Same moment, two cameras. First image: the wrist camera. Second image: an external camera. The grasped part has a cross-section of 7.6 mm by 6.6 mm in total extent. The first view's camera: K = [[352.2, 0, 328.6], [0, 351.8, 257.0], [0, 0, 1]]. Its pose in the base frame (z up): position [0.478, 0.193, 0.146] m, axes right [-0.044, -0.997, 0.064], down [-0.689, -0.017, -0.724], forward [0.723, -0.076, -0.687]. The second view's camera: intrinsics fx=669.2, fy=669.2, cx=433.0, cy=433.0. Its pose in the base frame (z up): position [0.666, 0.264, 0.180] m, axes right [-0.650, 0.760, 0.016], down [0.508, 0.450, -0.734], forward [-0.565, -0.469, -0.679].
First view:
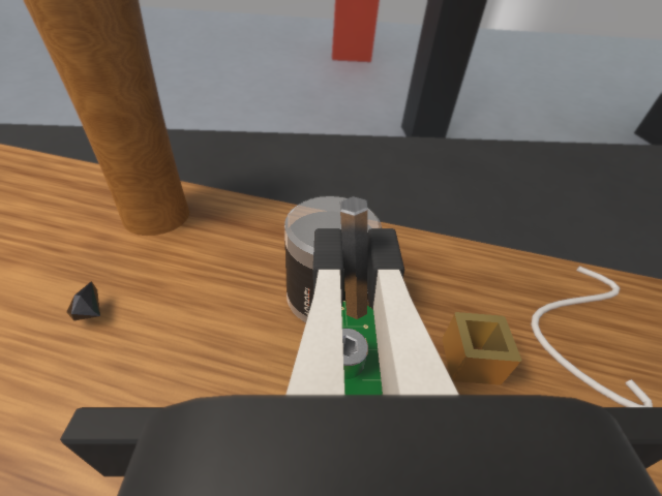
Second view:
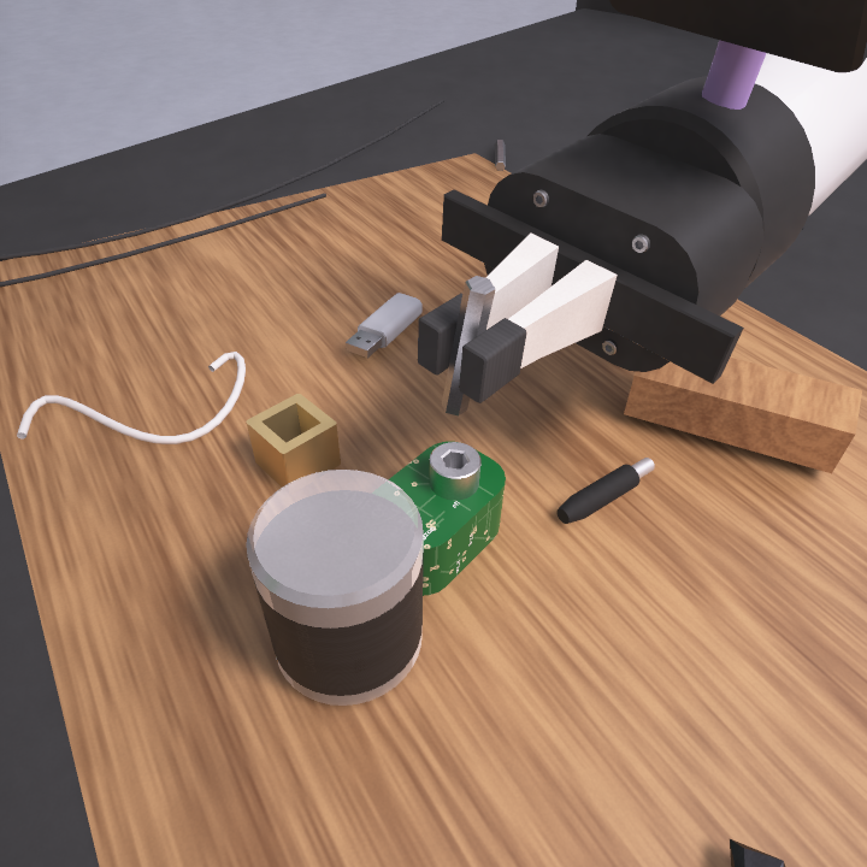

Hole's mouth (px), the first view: (346, 345)
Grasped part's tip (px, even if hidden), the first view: (356, 310)
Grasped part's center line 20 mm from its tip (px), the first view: (355, 268)
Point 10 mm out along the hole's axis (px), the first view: (349, 329)
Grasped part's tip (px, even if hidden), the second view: (454, 407)
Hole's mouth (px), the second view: (455, 459)
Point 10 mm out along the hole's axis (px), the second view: (456, 435)
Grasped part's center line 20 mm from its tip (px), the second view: (465, 355)
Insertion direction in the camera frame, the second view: [-0.02, 0.73, 0.68]
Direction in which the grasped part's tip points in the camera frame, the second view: [-0.13, 0.67, 0.73]
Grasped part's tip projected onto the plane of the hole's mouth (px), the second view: (451, 457)
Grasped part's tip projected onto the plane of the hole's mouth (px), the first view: (350, 344)
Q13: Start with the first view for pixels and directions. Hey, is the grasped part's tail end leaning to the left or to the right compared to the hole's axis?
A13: Left
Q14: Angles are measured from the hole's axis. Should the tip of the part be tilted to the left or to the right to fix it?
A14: The tip should be tilted to the left.
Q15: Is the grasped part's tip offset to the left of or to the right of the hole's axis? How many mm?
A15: Right, 1.1 mm
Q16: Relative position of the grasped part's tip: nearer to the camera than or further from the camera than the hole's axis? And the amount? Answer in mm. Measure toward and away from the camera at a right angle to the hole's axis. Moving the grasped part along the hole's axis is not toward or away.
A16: Further, 0.6 mm
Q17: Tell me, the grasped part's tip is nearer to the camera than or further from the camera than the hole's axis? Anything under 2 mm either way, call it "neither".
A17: neither
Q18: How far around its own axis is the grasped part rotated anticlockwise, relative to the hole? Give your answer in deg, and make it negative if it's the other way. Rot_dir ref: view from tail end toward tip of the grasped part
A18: -3
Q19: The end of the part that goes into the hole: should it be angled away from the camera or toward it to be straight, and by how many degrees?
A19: Toward the camera, 3°
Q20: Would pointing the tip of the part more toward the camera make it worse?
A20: No
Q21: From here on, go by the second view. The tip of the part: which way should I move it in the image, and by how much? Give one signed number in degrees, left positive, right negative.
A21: -7°
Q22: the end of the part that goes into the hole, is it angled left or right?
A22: left
